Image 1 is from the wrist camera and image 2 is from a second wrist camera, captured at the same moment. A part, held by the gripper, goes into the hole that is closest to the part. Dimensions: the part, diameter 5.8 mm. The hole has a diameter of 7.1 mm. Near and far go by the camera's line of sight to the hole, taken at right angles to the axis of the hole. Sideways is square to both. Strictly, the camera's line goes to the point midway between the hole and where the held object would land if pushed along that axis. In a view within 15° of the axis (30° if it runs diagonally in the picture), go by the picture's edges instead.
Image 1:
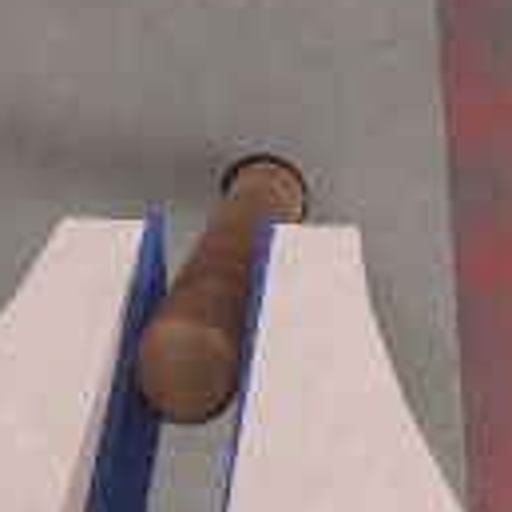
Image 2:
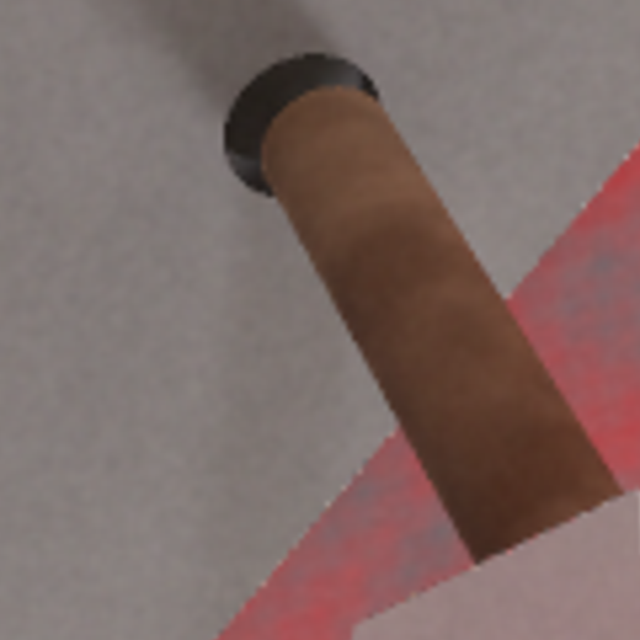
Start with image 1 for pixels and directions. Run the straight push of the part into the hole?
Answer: Yes. It's lined up and straight, so guide it straight in.
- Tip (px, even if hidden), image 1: x=266, y=197
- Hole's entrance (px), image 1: x=263, y=199
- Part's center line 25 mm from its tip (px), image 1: x=234, y=266
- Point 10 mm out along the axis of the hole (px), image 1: x=251, y=223
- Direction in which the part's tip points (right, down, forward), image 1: [0.03, -0.26, 0.97]
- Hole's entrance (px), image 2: x=303, y=127
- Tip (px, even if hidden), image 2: x=323, y=140
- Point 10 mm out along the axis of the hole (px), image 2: x=372, y=247
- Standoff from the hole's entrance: 1.3 mm
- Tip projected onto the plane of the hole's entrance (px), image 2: x=314, y=126
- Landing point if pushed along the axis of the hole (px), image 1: x=268, y=194
